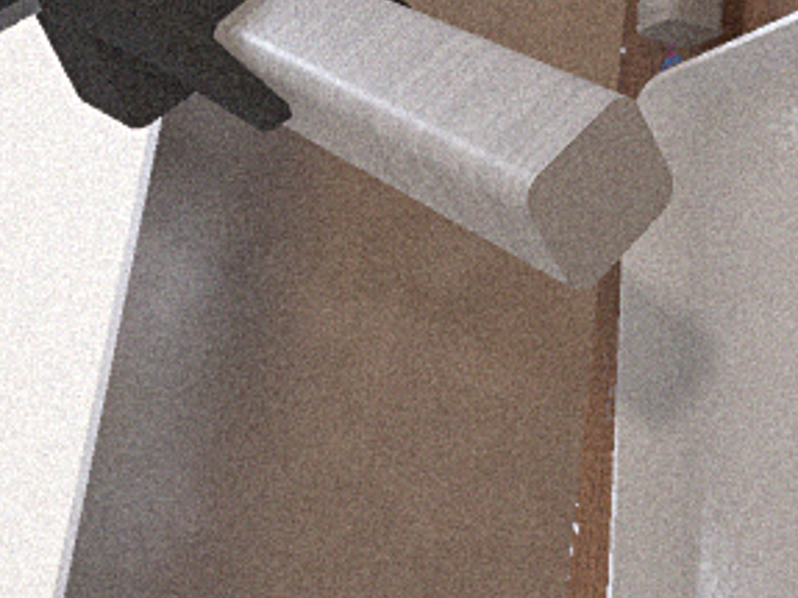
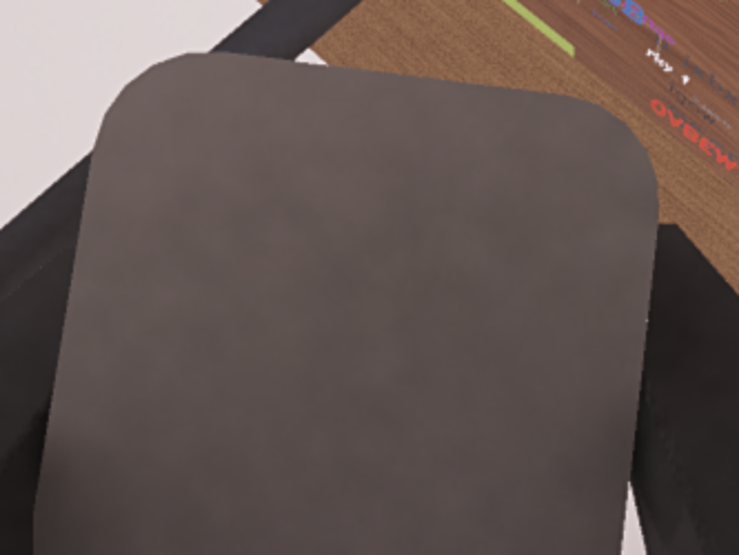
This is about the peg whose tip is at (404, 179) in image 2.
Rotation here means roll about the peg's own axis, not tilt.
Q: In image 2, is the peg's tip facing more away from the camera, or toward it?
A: Away
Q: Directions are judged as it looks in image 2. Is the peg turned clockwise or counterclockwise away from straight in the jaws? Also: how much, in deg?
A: Clockwise, 9.0°
